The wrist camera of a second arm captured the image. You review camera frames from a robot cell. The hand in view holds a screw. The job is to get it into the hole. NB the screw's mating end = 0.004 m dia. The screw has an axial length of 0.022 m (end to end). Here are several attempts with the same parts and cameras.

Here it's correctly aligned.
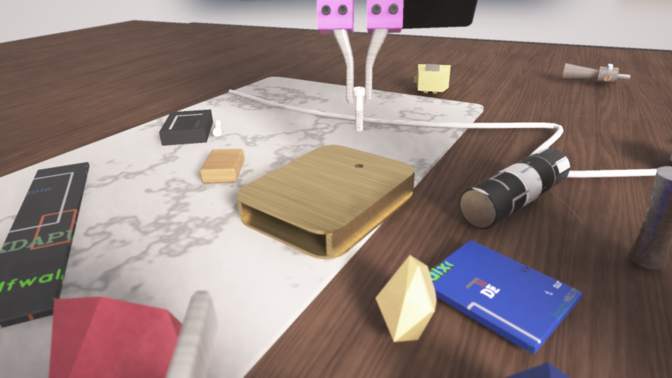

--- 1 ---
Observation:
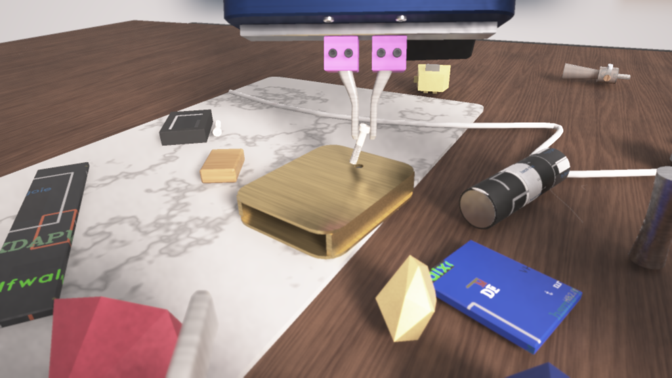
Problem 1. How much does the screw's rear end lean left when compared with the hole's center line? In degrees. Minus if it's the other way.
-18.5
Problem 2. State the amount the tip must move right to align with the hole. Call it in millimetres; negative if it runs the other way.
3.5
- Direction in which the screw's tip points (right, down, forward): [-0.30, 0.87, 0.38]

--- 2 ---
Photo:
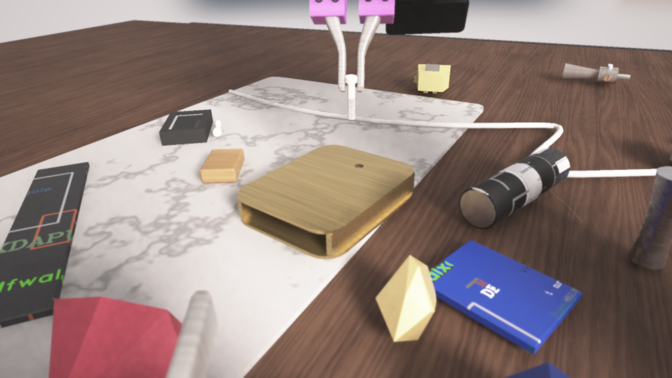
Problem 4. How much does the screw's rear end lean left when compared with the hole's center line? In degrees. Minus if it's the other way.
0.0
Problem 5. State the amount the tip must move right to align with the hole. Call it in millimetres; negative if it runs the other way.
4.0
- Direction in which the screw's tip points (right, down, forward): [0.02, 0.88, 0.48]

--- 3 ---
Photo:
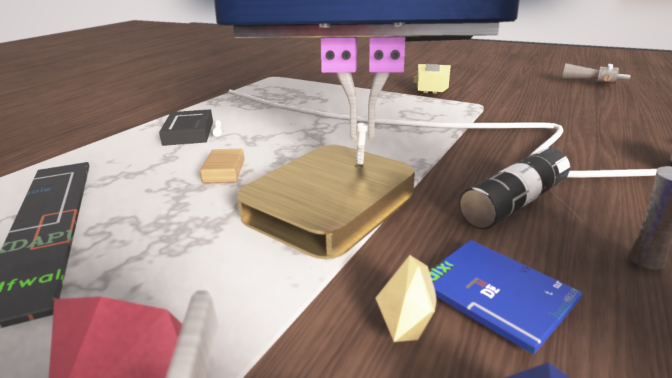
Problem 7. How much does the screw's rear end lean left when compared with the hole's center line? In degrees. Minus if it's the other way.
-3.7
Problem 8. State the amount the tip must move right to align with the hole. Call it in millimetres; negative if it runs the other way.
-0.4
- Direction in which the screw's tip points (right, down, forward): [-0.04, 0.89, 0.45]

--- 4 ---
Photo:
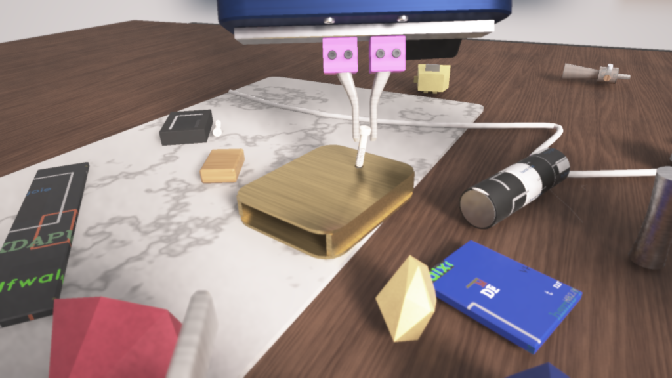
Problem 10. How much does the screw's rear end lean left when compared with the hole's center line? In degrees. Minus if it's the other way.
-8.7
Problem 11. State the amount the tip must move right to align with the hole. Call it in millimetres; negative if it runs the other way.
0.0
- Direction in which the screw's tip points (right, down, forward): [-0.13, 0.86, 0.49]

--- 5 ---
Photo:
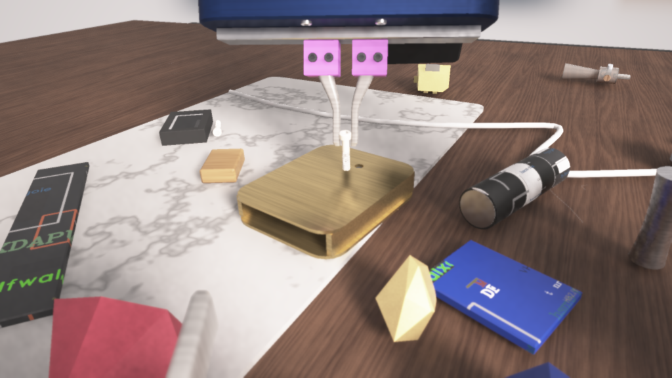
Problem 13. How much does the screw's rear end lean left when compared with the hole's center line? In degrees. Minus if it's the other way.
1.0
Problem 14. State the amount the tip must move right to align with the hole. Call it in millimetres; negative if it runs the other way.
6.9
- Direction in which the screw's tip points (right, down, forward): [0.05, 0.82, 0.57]

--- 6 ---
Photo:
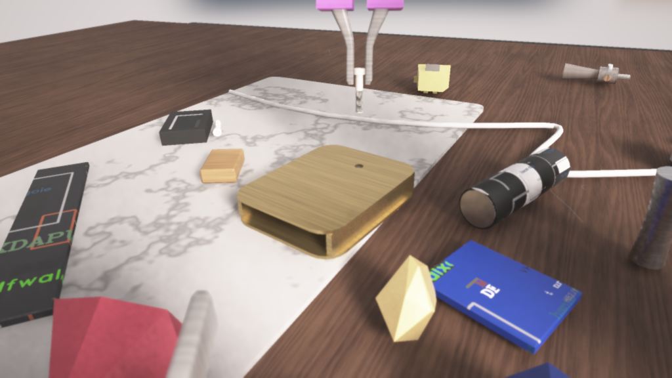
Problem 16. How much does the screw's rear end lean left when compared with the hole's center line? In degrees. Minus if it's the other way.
-0.4
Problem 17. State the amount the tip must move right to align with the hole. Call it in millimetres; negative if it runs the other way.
0.0
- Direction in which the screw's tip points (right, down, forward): [0.01, 0.95, 0.32]

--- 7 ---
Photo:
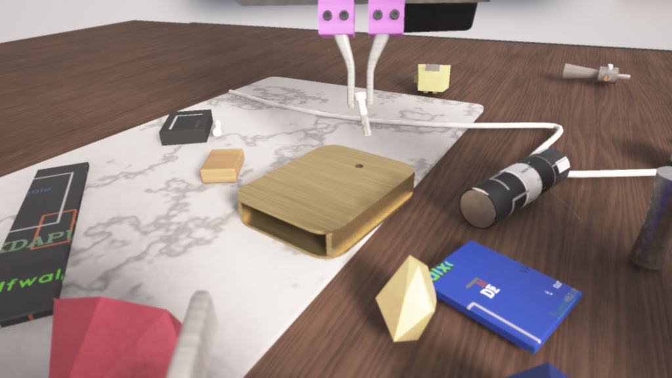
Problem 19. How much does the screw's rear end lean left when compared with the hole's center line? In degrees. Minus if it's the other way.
11.3
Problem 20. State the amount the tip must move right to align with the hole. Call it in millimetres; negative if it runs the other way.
-4.6
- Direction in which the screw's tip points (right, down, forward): [0.21, 0.91, 0.35]
